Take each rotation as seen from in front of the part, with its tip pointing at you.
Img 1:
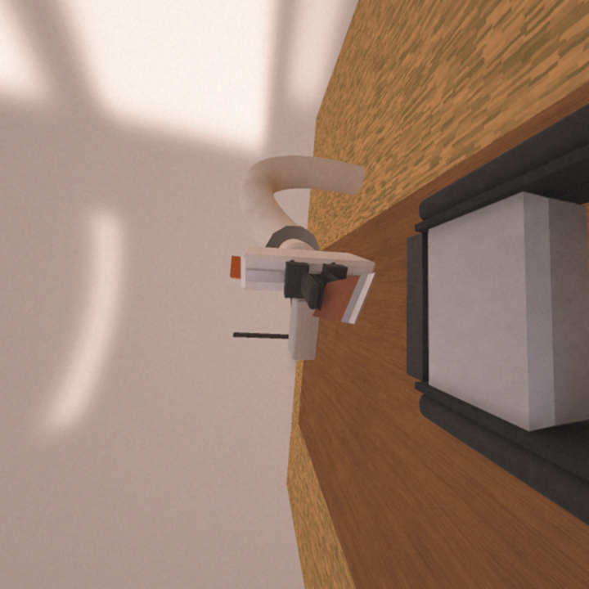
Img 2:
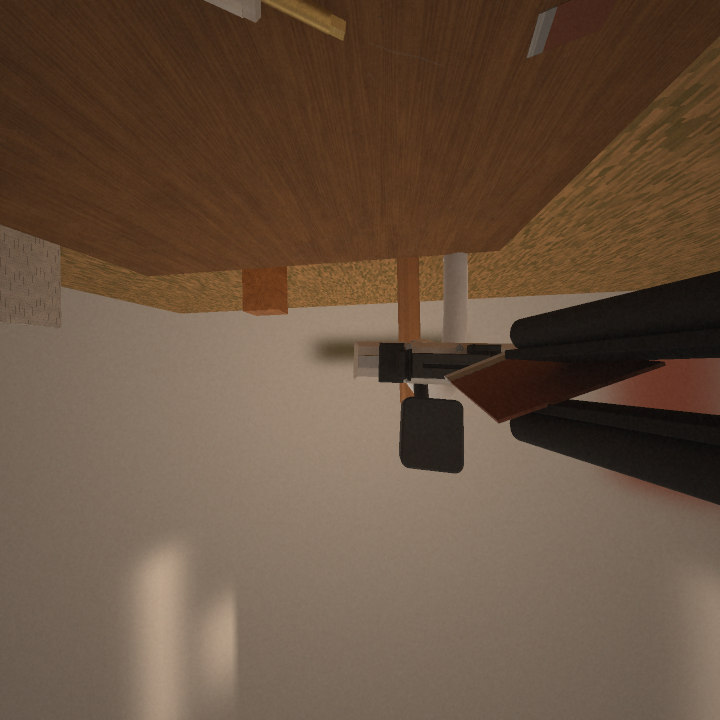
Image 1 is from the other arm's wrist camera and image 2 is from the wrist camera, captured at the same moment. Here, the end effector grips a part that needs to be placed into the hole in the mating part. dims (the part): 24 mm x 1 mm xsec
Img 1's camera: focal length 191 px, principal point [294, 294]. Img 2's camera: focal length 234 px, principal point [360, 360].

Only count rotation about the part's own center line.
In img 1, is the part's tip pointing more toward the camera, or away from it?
toward
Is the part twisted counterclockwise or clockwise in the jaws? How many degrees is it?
clockwise, 25.2°
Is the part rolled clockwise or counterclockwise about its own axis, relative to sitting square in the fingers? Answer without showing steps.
clockwise
